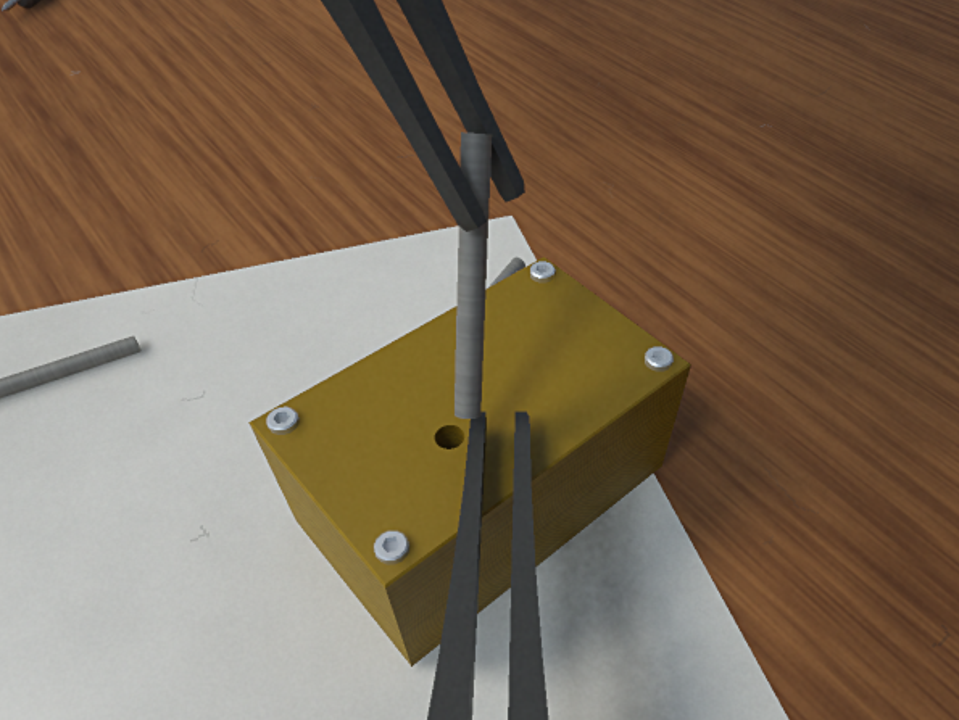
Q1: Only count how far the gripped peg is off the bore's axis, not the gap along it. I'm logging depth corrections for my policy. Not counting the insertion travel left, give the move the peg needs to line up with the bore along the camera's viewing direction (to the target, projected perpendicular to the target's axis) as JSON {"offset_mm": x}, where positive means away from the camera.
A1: {"offset_mm": 3.0}

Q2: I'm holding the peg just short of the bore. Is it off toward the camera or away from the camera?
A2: It's off toward the camera.

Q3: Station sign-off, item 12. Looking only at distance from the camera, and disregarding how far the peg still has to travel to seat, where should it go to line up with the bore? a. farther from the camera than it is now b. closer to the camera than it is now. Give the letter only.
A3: a

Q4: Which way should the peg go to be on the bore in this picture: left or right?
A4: left

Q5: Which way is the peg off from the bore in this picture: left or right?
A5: right

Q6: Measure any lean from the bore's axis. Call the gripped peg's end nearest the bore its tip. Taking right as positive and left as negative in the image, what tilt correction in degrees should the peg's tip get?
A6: 7°

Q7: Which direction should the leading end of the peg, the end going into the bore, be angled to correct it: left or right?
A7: right

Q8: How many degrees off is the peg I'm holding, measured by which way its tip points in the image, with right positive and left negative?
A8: -7°

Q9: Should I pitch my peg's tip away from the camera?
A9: Yes.

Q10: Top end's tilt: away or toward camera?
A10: away

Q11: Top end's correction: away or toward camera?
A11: toward
